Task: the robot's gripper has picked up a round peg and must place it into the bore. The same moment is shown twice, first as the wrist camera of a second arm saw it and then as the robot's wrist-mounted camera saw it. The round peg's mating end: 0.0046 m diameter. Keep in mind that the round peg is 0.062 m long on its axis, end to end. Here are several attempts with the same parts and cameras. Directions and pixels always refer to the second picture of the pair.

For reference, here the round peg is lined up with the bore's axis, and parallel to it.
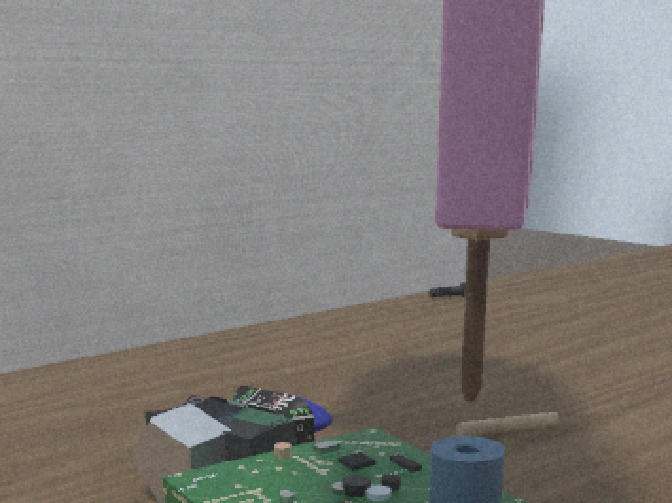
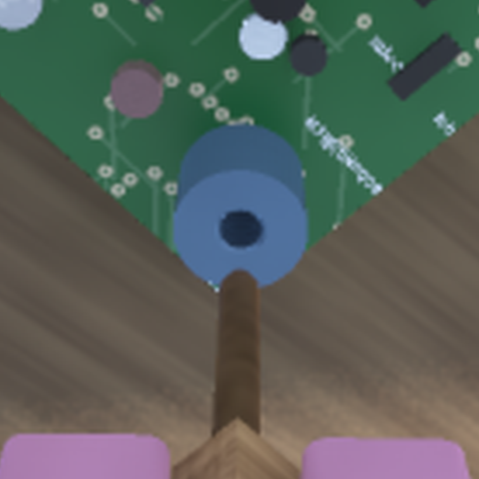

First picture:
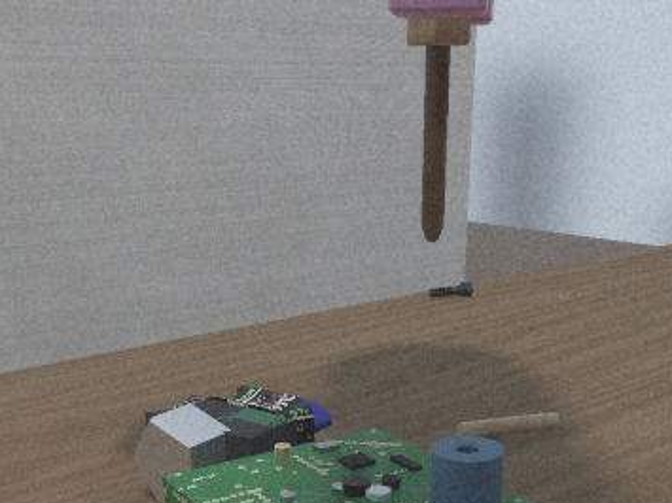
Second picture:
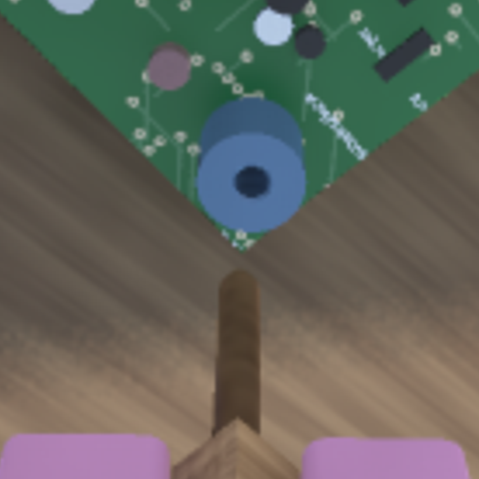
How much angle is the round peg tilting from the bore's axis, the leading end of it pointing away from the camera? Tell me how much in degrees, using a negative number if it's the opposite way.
0
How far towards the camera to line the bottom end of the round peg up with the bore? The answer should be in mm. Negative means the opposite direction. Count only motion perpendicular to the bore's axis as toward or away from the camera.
-9.5
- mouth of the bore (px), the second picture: (251, 183)
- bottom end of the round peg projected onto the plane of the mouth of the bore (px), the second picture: (241, 126)
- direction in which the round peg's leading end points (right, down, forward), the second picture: [-0.04, -0.50, 0.86]
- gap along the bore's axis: 44.8 mm

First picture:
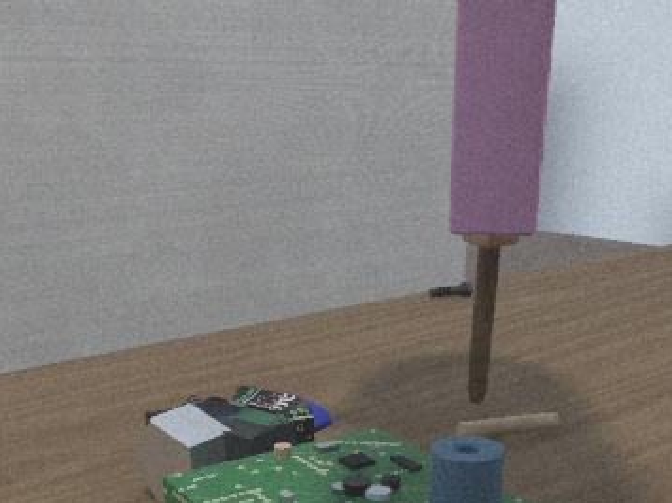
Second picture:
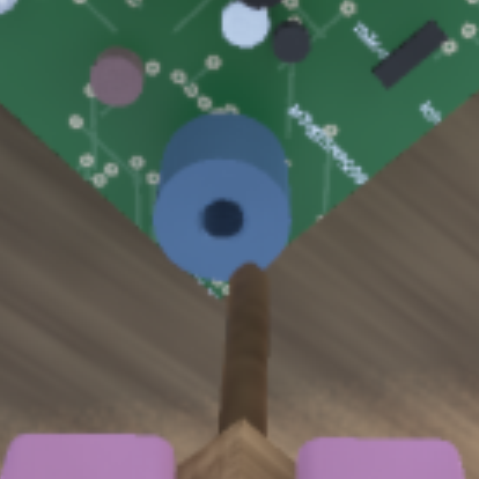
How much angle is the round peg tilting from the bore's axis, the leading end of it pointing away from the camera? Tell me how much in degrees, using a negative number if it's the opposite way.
-1
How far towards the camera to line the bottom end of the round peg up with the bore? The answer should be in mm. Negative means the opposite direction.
1.2
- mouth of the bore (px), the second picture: (222, 221)
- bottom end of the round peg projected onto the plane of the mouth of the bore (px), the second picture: (250, 230)
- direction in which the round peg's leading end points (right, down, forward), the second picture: [-0.01, -0.53, 0.85]
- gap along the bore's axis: 9.9 mm

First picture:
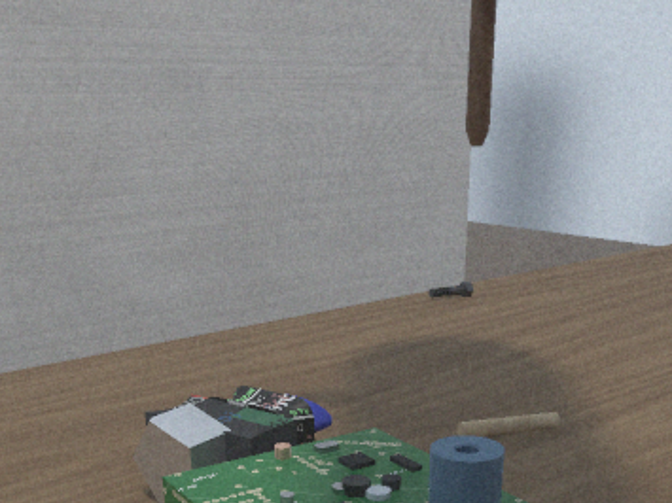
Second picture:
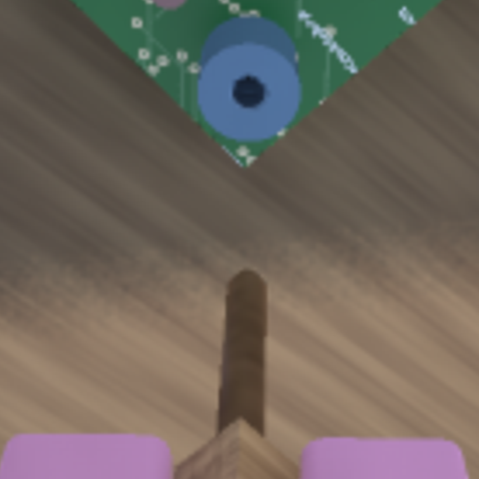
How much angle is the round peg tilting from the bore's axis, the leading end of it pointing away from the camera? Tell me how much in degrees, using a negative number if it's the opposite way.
0
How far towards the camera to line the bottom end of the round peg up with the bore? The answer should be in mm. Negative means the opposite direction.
-1.5
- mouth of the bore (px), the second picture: (248, 93)
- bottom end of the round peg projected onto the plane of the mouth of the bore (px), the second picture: (249, 84)
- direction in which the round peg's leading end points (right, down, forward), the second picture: [-0.02, -0.50, 0.86]
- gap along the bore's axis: 62.2 mm

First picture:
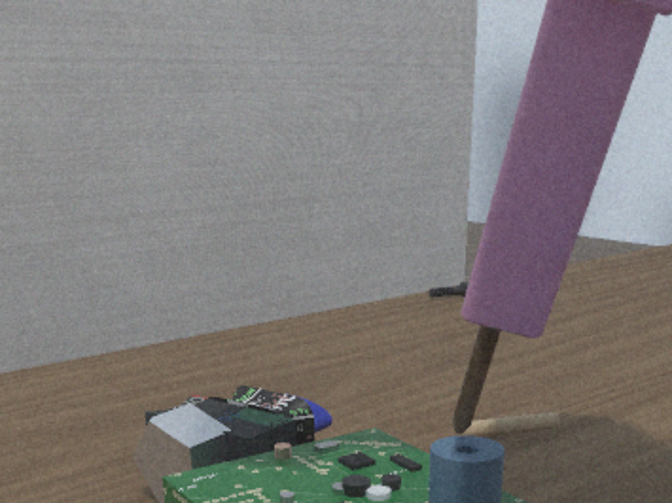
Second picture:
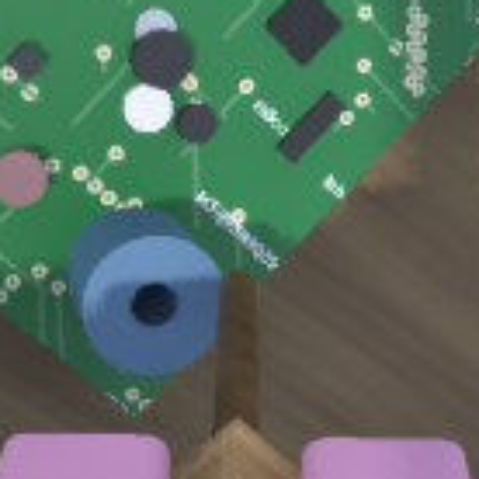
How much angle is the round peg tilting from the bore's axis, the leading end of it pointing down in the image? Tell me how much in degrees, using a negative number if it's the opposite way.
-13
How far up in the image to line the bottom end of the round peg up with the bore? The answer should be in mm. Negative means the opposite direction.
-2.8
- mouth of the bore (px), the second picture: (155, 306)
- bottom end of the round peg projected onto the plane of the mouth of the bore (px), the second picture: (238, 275)
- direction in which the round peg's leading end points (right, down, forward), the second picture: [-0.04, -0.50, 0.86]
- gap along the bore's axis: 0.5 mm
